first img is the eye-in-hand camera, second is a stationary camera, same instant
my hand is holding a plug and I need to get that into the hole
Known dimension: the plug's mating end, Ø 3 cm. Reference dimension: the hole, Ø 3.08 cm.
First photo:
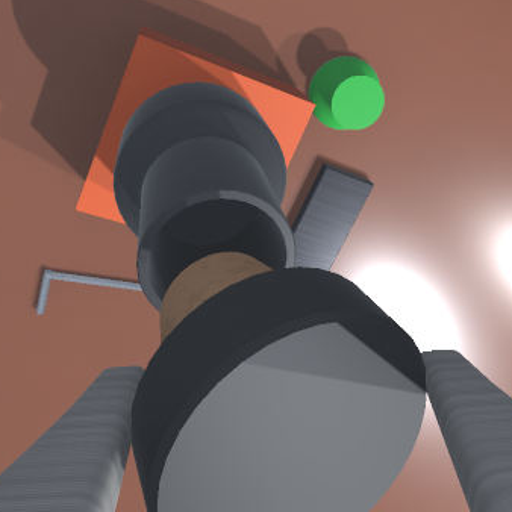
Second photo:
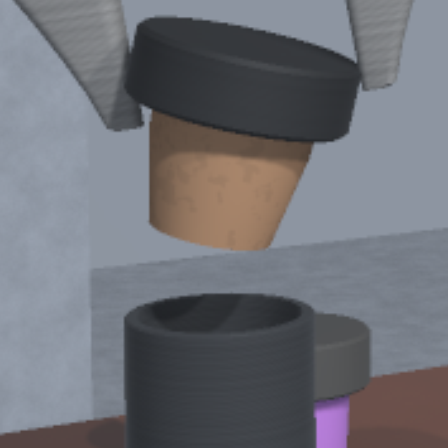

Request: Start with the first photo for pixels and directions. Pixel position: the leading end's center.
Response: (218, 305)
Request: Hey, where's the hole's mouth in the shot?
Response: (219, 262)
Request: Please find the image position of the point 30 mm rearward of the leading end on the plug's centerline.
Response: (285, 417)
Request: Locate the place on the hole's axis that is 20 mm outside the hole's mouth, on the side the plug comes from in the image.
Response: (230, 318)
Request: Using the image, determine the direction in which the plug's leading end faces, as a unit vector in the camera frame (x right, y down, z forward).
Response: [-0.42, -0.29, 0.86]
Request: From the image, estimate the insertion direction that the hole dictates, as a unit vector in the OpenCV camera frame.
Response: [-0.21, -0.32, 0.92]
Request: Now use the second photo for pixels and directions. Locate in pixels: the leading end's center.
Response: (210, 232)
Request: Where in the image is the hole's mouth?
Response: (220, 313)
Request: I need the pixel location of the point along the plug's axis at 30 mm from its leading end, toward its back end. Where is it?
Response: (244, 78)
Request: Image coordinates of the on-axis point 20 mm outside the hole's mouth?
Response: (219, 209)
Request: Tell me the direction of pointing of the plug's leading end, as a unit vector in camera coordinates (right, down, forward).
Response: [-0.23, 0.97, 0.10]
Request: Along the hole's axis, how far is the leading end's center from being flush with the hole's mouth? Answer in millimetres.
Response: 15.5 mm
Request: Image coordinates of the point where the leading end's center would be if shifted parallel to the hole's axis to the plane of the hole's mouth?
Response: (210, 313)
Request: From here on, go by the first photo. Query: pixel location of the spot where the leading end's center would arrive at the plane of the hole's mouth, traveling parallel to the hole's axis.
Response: (211, 263)
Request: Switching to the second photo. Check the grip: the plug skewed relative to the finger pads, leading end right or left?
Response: Left
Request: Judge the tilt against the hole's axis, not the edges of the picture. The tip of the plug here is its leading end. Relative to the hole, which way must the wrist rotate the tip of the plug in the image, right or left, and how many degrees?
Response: Right, 13 degrees
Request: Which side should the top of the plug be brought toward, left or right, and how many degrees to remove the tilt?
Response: Left, 13°
